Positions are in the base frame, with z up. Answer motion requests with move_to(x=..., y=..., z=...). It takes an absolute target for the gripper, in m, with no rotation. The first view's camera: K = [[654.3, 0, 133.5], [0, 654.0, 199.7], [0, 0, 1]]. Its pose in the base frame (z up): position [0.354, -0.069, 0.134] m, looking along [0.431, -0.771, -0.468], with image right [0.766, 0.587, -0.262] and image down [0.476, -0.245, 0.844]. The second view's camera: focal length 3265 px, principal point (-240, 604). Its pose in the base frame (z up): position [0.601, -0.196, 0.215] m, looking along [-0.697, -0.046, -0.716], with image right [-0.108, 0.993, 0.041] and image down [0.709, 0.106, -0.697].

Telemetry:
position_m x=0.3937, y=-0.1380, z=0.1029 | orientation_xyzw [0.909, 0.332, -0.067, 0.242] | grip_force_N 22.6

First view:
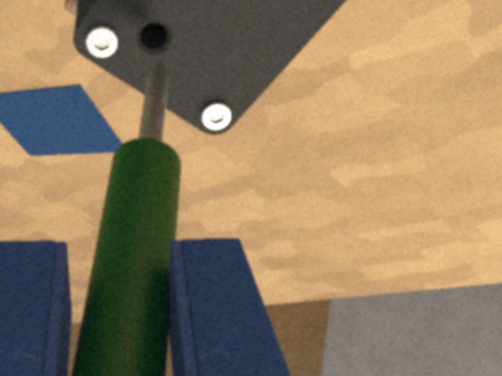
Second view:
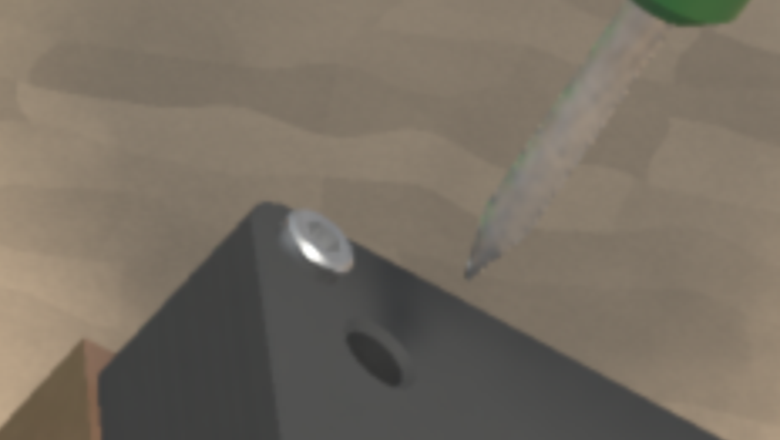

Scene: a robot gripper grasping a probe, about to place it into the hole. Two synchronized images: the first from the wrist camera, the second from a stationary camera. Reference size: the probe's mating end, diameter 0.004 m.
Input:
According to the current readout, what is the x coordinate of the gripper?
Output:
0.3937 m
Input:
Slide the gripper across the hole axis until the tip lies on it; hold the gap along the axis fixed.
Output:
move_to(x=0.3930, y=-0.1382, z=0.1030)
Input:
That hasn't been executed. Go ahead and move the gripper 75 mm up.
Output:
move_to(x=0.3937, y=-0.1380, z=0.1779)
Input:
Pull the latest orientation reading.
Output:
[0.909, 0.332, -0.067, 0.242]
